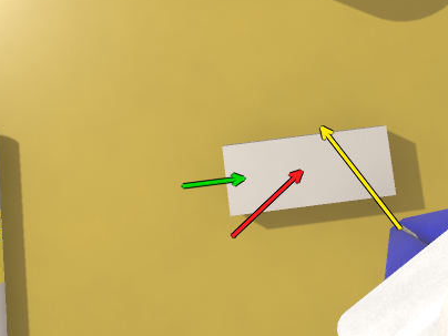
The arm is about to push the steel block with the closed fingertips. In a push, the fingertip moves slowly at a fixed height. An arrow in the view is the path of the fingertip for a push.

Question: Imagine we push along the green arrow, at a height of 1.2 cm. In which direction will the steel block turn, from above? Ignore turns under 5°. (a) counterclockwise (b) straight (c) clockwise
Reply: b
